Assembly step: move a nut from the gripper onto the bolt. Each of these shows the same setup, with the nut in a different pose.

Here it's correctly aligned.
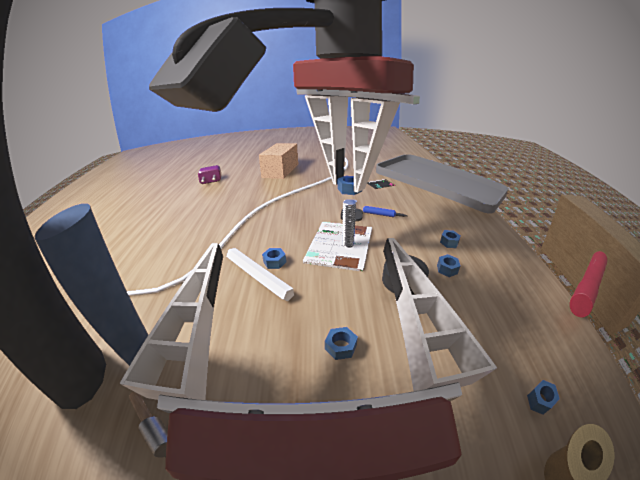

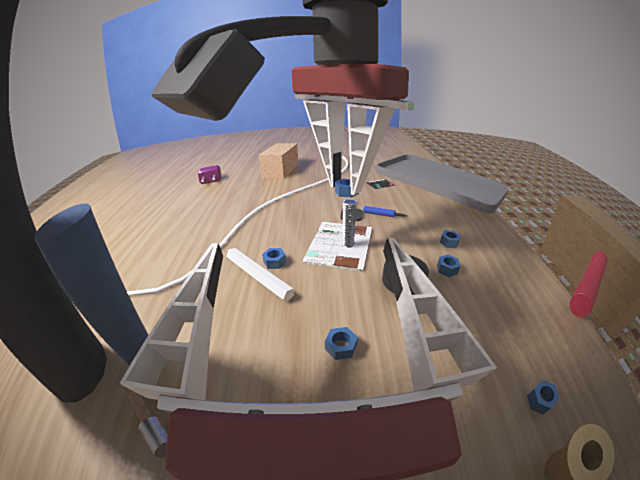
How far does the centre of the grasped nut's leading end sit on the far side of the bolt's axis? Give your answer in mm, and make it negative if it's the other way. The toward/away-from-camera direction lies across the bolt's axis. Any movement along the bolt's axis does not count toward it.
+5
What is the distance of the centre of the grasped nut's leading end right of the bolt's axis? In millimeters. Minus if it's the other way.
-3
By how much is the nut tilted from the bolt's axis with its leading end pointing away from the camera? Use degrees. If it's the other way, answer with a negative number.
0
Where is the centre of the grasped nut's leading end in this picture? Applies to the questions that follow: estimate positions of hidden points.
[346, 193]
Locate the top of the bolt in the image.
[349, 201]
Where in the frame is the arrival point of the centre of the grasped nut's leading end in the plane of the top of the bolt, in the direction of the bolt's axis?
[346, 199]
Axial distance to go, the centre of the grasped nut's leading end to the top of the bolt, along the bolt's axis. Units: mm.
6 mm

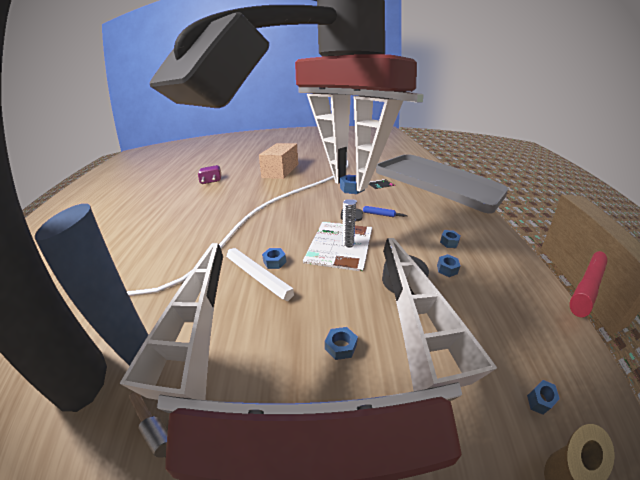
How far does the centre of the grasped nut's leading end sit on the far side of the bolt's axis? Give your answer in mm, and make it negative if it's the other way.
-1
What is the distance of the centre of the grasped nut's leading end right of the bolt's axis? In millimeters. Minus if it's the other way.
+2
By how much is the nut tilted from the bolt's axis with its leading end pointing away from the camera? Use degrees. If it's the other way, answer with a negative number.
0
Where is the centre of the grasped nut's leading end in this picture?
[352, 189]
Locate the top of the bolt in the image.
[349, 201]
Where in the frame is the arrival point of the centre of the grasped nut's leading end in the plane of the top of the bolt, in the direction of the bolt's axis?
[351, 202]
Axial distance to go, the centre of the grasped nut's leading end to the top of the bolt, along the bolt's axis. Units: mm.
13 mm

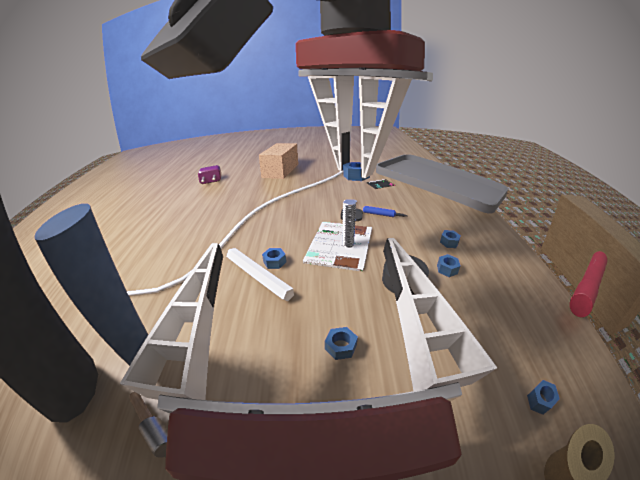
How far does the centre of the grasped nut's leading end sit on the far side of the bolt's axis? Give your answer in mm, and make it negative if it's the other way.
-10
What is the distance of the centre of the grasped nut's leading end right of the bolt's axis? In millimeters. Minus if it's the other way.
+5
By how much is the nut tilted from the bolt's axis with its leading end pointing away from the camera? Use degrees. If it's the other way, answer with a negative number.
-2
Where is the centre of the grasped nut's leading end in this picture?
[356, 177]
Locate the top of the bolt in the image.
[349, 201]
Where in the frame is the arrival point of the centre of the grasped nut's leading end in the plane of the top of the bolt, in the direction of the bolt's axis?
[355, 207]
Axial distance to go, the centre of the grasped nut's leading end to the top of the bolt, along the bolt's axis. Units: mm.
28 mm
